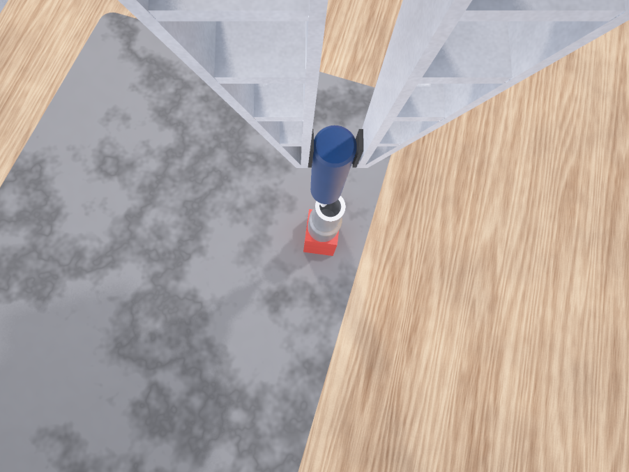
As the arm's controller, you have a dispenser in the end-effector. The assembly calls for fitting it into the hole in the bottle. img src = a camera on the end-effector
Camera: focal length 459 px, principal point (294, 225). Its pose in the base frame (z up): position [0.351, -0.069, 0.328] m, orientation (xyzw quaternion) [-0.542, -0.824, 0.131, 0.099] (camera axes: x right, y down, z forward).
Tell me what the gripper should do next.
Shift the dispenser 0.0046 m to the right and 0.0015 m toward the top of the picture. Then guide it straight in.
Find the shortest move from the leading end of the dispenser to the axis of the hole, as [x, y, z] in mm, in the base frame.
[-3.1, 3.7, 0.3]
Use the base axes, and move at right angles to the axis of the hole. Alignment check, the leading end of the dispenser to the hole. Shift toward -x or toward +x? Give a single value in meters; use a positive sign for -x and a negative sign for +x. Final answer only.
0.0031
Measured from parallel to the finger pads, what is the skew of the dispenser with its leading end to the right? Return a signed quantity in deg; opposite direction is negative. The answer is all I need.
1.2
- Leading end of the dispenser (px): (323, 204)
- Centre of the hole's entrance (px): (330, 206)
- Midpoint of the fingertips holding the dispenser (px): (331, 158)
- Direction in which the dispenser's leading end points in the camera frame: [0.02, 0.15, 0.99]
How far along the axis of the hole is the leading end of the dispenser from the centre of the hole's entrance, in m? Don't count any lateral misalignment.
Unclear from nearly end-on: roughly 0.0010 to 0.0270 m. A side view would help.
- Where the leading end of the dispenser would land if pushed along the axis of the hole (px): (321, 209)
